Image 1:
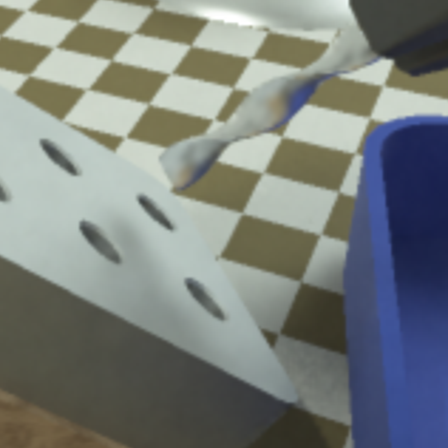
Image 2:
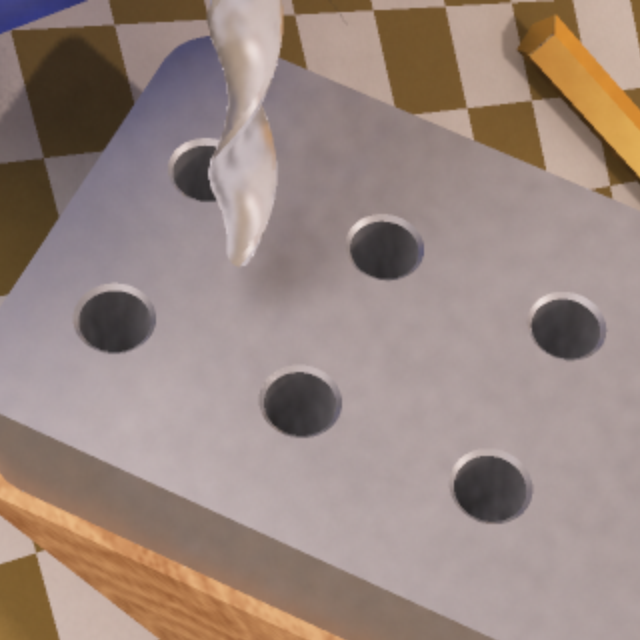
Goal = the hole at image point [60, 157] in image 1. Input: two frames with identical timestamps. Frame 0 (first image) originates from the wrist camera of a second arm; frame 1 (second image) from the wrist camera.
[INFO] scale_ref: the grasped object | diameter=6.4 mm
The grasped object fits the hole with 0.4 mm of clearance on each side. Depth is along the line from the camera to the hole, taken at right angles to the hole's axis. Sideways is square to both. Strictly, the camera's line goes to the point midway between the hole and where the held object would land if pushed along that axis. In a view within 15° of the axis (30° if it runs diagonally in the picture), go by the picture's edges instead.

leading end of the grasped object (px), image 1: [168, 173]
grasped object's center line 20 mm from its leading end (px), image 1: [281, 97]
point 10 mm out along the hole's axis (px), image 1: [103, 109]
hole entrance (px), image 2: [300, 401]
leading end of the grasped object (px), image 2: [241, 244]
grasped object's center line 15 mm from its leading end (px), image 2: [243, 114]
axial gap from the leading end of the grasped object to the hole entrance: 9.3 mm
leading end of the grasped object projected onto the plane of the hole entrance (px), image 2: [239, 298]
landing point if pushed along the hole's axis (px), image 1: [128, 217]
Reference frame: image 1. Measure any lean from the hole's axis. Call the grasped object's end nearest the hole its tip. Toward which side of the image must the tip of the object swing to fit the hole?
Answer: Right
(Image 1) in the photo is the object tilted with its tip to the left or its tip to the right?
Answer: left
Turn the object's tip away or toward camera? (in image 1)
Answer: toward
